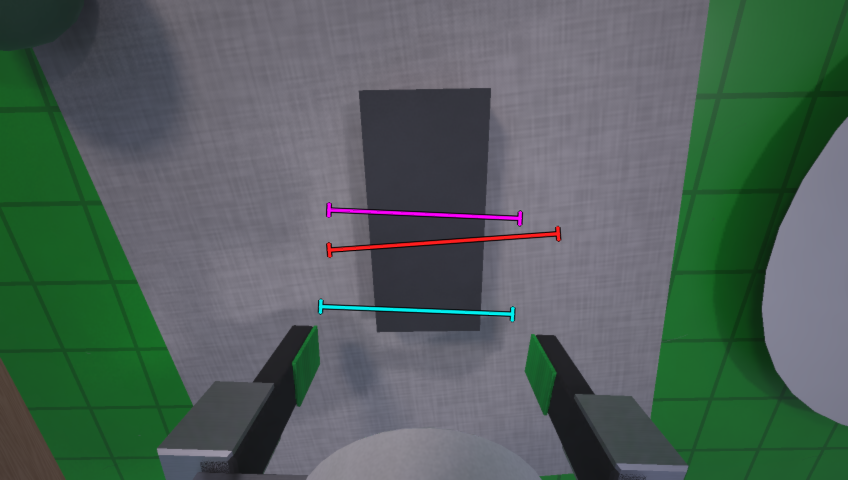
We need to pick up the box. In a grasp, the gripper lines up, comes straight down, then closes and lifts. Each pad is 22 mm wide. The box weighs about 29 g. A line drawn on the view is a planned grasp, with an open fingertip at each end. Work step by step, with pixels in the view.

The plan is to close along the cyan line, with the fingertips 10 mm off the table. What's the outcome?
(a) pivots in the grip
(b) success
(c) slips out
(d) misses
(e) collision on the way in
Open fingertips: [320, 306] and [512, 314]
Way in: clear.
The fingers overlap it by 11 mm from their tips.
Width at the pads: 51 mm
Once gripped, the pads press on it head-on.
Weight: about 29 g
Center of mass: [426, 219], 50 mm horizontally from the middle of where it's gripped
The pads can hold that.
Answer: b
